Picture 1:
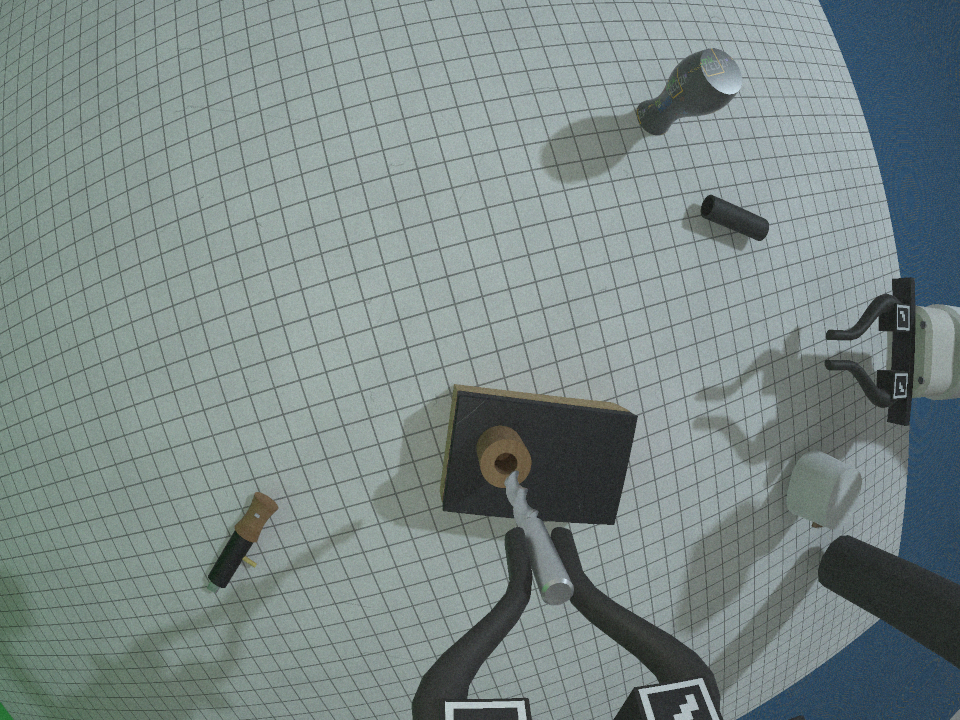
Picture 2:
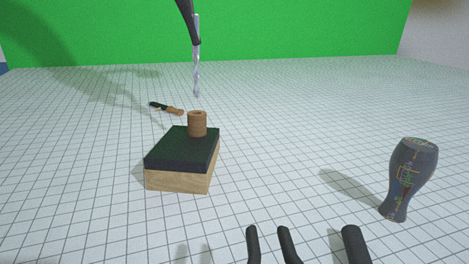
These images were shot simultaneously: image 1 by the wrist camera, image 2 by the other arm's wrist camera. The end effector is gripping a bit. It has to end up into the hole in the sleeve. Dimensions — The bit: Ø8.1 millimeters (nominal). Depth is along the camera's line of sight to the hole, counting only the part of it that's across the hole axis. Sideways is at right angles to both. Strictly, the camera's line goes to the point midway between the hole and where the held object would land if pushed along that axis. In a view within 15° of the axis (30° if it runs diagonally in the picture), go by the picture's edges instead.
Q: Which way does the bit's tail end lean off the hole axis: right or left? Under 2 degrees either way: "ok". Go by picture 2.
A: ok

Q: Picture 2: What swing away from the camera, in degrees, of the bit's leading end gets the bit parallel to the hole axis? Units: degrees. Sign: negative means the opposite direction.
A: 0
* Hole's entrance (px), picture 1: (506, 464)
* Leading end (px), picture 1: (511, 478)
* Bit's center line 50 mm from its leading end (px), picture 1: (533, 532)
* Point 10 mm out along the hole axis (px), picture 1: (508, 471)
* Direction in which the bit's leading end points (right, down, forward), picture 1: [-0.07, -0.10, 0.99]
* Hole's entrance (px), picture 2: (196, 112)
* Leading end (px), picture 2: (196, 97)
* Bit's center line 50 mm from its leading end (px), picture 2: (195, 50)
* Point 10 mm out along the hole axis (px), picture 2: (196, 104)
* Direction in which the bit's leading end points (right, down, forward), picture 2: [-0.04, 0.93, 0.37]
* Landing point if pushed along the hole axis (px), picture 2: (196, 112)
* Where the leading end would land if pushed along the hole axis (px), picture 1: (506, 464)
